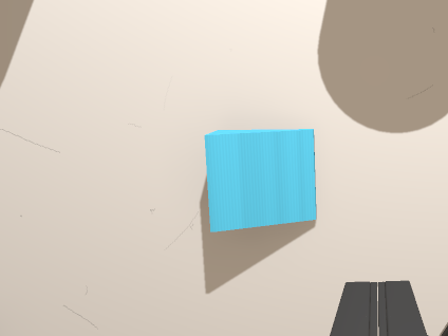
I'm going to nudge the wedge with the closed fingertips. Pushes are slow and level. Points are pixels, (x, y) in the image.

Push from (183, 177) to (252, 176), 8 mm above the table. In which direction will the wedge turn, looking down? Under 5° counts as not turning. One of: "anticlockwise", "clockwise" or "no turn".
no turn

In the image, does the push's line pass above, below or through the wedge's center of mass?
Through it

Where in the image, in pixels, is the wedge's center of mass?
(252, 177)

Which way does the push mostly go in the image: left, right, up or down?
right
